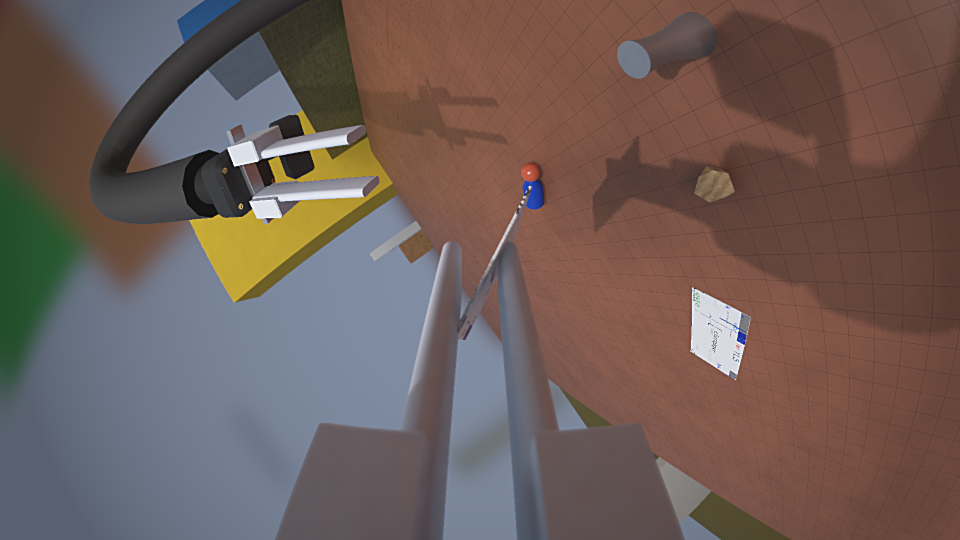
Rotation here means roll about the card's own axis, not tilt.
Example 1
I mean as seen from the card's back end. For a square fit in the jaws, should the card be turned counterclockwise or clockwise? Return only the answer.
Counterclockwise
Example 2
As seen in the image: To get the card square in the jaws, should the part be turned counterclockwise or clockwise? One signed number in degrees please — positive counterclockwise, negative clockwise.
27
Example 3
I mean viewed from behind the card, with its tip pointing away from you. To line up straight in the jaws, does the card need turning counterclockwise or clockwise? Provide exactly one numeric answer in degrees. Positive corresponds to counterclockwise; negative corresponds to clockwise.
27
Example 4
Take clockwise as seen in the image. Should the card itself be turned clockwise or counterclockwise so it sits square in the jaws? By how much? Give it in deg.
Counterclockwise, 27°
